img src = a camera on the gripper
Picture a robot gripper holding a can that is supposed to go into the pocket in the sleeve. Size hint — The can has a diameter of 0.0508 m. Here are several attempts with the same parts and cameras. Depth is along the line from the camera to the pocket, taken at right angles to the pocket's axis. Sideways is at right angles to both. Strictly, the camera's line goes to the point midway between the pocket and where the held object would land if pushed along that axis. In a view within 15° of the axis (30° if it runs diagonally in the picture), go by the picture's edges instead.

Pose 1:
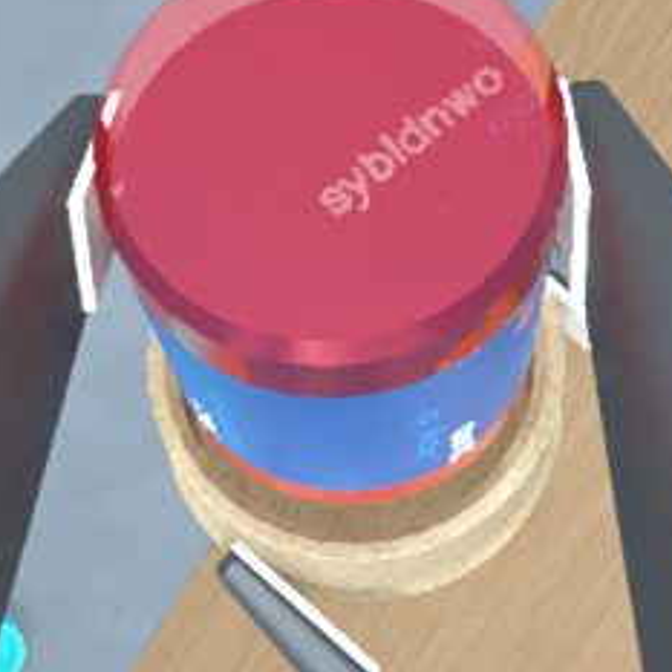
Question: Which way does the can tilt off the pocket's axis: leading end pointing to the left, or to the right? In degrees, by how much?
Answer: 0 degrees

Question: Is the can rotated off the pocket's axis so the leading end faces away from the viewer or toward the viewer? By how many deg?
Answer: 0 degrees
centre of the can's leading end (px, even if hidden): (352, 333)
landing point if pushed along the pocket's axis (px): (355, 358)
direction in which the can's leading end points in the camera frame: [0.08, 0.33, 0.94]
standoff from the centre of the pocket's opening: 11.4 mm

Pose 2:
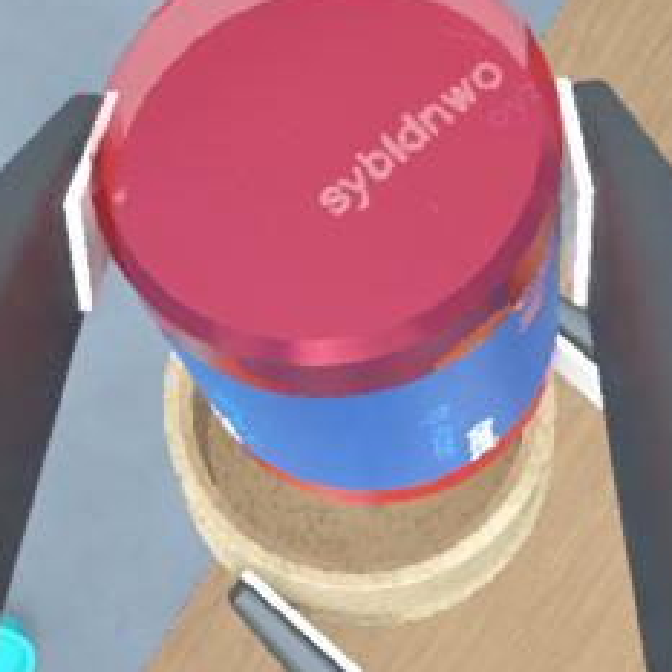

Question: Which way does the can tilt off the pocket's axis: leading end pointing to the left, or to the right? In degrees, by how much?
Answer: right, 4 degrees

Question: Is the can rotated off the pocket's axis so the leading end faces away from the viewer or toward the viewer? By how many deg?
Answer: 0 degrees
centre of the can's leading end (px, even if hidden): (377, 333)
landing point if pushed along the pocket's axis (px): (382, 392)
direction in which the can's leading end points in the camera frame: [0.16, 0.33, 0.93]
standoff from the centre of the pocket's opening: 28.6 mm

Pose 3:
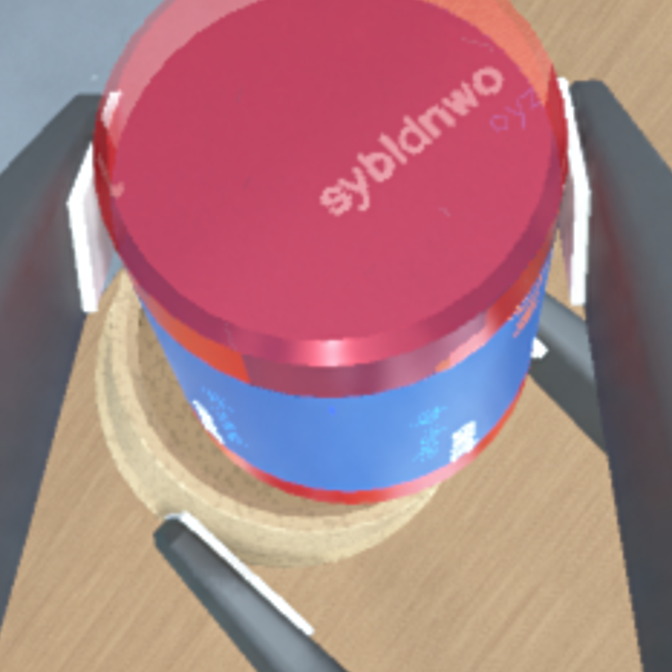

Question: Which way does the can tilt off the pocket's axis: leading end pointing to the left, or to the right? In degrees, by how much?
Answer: right, 13 degrees
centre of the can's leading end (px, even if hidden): (353, 333)
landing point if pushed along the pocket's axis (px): (320, 383)
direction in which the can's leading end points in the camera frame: [0.09, 0.33, 0.94]
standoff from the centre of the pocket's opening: 28.1 mm

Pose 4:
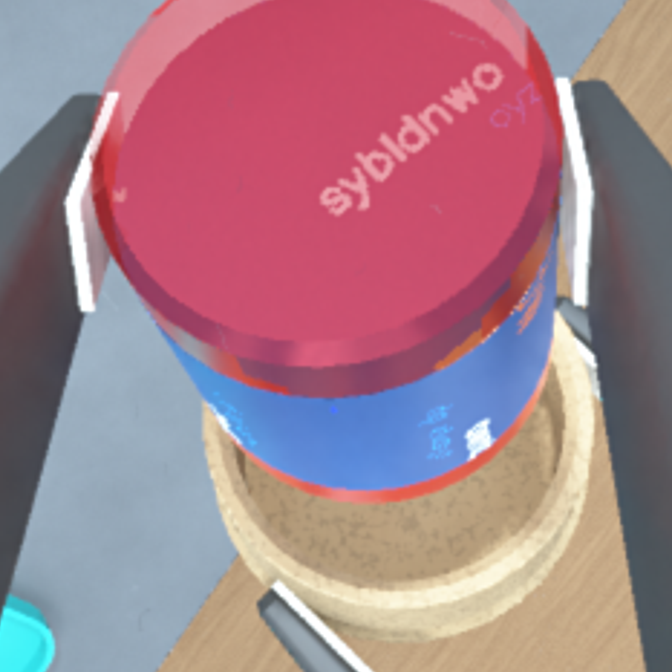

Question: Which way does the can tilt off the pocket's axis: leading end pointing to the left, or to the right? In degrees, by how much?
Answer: right, 3 degrees
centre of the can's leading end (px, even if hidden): (373, 332)
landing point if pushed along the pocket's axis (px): (379, 396)
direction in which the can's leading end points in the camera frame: [0.15, 0.33, 0.93]
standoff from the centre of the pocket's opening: 31.0 mm
